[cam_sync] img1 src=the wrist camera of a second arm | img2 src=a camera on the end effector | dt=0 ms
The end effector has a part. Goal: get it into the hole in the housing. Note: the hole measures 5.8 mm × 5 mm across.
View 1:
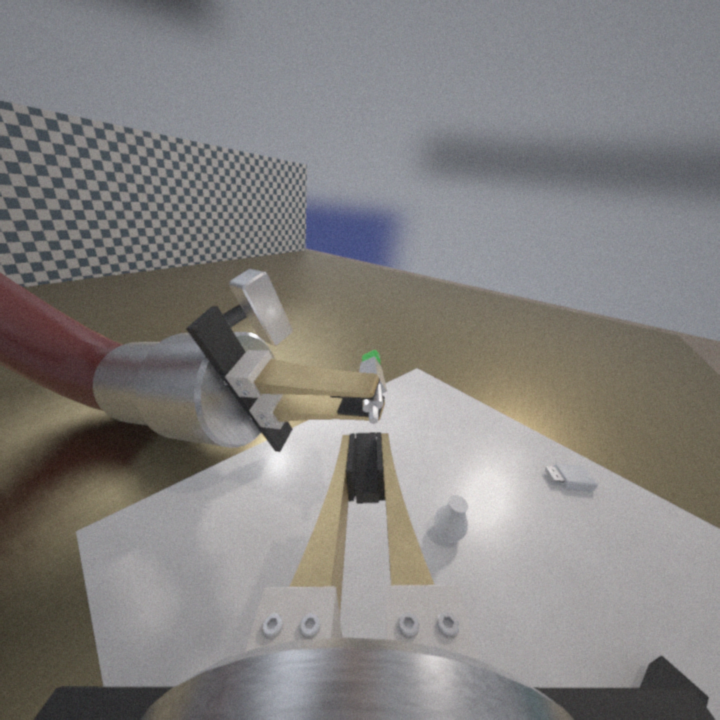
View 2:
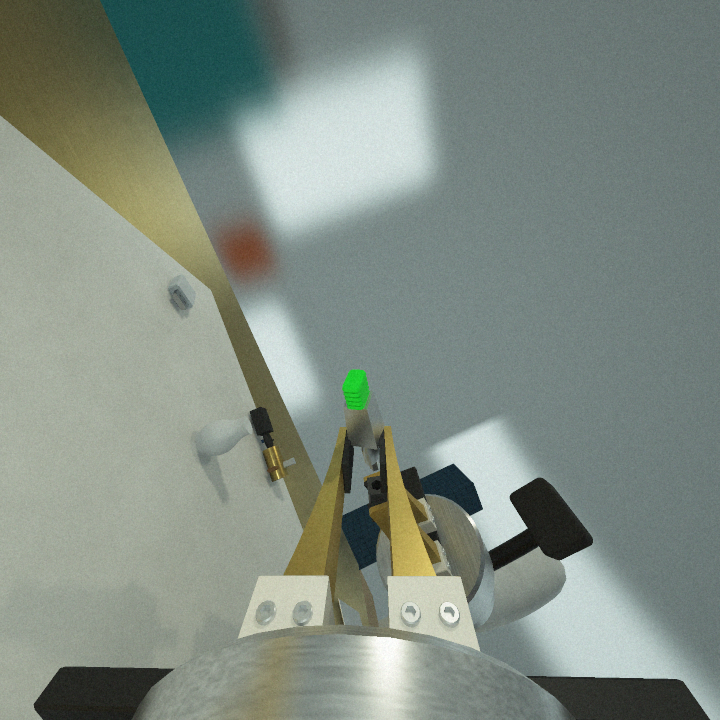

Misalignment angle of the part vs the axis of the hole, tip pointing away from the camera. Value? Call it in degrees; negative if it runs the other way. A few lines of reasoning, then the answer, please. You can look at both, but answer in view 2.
If it were straight, the part would be seen about 32° from end-on
It's seen about 32° from end-on
Its back end leans 32 - 32 = 0°
So: 0
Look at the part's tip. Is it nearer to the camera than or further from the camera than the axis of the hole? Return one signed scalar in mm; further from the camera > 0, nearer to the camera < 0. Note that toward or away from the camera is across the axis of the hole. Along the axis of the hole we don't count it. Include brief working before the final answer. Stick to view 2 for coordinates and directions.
View 2: tip at (374, 467), hole at (376, 484)
View 1: tip at (373, 421), hole at (366, 438)
Let g be the gap along the axis, d the offset away from view 2's camera, and s the offset to the right in view 2
s ≈ -0.4 mm
In view 2 it looks 8.3 mm out along the axis: 0.49 g + 0.87 d = 8.3
In view 1 it looks 8.3 mm out along the axis: 0.81 g + 0.11 d + 0.58 s = 8.3
Solving: g = 10.0 mm, d = 3.9 mm
So: +3.9
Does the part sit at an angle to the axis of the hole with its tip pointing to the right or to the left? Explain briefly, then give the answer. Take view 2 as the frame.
Tip at (374, 467)
50 mm back along its center line: (358, 398)
If it were straight, that would be at (371, 395)
The difference has a component of 12.7 px to the left
At about 2.52 px/mm, that's 12.7 / 2.52 = 5.0 mm
Its back end leans asin(5.0 / 50) = 6° that way, so its tip points to the right
So: Right
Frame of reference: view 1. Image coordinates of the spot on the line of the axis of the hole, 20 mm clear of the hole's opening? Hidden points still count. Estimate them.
(365, 406)
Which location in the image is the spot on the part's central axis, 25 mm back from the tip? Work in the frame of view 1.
(372, 389)
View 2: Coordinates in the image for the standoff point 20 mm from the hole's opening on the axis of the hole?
(375, 462)
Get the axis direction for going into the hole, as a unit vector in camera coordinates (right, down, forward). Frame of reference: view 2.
[0.06, 0.78, 0.62]
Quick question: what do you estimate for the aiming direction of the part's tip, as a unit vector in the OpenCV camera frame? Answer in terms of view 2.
[0.16, 0.76, 0.62]
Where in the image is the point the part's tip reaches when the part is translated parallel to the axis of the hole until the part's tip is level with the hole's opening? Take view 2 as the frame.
(375, 477)
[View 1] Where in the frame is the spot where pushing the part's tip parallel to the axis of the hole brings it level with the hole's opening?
(374, 437)
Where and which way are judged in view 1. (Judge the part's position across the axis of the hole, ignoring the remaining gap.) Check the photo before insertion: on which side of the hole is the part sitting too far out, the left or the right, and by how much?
The right, 3.9 mm
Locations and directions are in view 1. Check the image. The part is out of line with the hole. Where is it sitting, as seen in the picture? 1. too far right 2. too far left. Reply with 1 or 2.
1
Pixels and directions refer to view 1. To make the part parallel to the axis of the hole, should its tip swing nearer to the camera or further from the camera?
Further
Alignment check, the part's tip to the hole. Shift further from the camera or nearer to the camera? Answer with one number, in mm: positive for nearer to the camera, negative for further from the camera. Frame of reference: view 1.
-0.2
